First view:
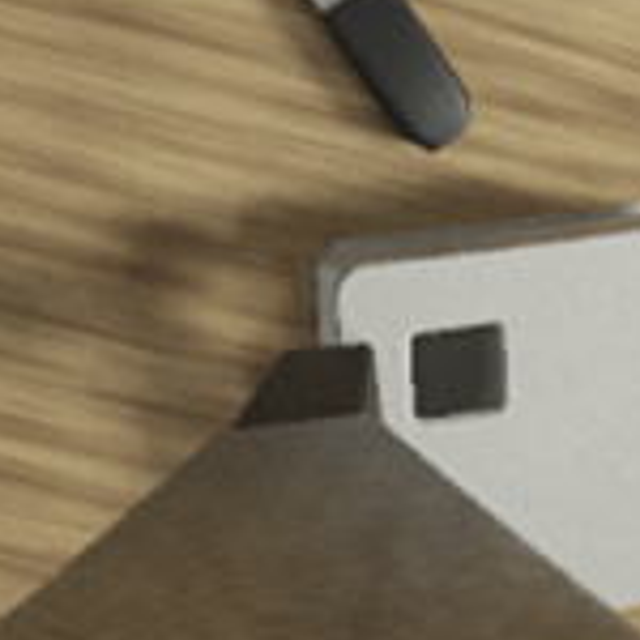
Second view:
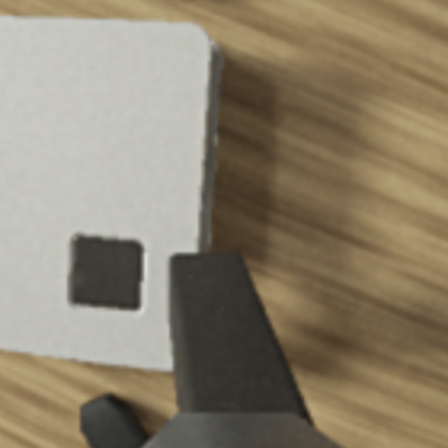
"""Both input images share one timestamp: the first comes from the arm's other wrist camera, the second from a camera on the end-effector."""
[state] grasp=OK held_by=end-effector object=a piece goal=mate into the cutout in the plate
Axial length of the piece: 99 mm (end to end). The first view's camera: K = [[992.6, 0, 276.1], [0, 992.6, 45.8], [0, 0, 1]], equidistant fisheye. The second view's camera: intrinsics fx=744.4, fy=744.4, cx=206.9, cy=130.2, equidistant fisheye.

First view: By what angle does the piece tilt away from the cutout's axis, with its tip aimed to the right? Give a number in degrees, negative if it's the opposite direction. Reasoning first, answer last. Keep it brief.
Tip at (330, 393)
10 mm back along its center line: (327, 405)
If it were straight, that would be at (340, 412)
The difference has a component of 12.8 px to the left
At about 5.99 px/mm, that's 12.8 / 5.99 = 2.1 mm
Its back end leans asin(2.1 / 10) = 12° that way, so its tip points to the right
=> 12
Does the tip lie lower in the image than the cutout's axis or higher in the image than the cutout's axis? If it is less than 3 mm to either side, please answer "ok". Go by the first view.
ok
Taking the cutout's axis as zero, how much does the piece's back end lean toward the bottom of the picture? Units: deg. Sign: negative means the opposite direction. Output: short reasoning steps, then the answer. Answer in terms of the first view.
Tip at (330, 393)
10 mm back along its center line: (327, 405)
If it were straight, that would be at (340, 412)
The difference has a component of 6.8 px toward the top of the picture
At about 5.57 px/mm, that's 6.8 / 5.57 = 1.2 mm
Its back end leans asin(1.2 / 10) = 7° that way, so its tip points toward the bottom of the picture
=> -7
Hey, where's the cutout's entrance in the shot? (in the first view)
(457, 373)
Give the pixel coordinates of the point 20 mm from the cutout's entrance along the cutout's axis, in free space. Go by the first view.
(491, 409)
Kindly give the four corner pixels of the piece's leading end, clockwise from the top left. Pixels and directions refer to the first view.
(276, 351), (373, 340), (385, 433), (288, 444)
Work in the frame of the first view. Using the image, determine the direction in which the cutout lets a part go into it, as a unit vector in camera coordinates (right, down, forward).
[-0.10, 0.02, 0.99]
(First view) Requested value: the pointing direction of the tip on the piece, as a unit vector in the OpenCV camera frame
[0.11, 0.14, 0.98]
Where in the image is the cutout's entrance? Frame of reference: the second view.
(106, 274)
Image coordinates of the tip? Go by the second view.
(205, 288)
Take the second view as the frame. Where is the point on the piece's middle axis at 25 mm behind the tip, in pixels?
(216, 332)
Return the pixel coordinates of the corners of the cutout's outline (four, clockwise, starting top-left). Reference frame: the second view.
(73, 235), (144, 242), (140, 314), (70, 306)
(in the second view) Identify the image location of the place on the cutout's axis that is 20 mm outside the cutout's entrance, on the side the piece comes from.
(83, 292)
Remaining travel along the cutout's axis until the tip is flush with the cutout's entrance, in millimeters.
2.9 mm
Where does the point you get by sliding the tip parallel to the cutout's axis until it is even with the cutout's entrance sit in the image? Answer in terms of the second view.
(206, 286)
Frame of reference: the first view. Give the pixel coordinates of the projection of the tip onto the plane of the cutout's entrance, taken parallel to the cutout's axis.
(328, 388)
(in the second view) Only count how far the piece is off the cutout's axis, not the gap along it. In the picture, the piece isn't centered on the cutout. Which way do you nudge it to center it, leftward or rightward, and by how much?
Leftward, 23.7 mm
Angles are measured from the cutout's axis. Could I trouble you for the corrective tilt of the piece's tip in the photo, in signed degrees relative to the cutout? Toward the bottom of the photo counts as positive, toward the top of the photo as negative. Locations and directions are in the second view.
+9°
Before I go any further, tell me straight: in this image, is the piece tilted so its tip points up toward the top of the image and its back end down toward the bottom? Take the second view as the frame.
Yes
